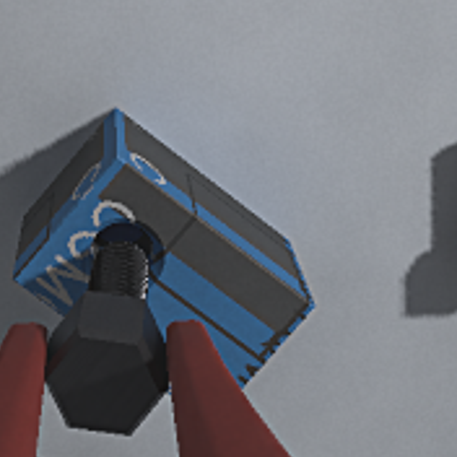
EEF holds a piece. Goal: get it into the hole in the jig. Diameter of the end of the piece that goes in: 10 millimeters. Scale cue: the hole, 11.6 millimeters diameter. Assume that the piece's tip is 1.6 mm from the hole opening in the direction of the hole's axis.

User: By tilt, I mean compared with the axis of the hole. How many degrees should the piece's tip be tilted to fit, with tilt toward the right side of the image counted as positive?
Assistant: -5°
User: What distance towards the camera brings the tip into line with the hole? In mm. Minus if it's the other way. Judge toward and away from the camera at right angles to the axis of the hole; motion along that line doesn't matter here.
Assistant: 1
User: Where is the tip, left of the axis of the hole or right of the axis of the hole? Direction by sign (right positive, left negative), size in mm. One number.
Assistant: 0
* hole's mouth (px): (122, 258)
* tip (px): (121, 265)
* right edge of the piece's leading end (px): (148, 265)
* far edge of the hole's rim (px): (123, 288)
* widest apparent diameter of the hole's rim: 66 px
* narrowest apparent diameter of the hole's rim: 61 px
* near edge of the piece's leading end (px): (120, 239)
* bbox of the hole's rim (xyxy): [89, 226, 155, 288]
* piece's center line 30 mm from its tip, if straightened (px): (125, 378)
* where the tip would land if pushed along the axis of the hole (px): (121, 260)
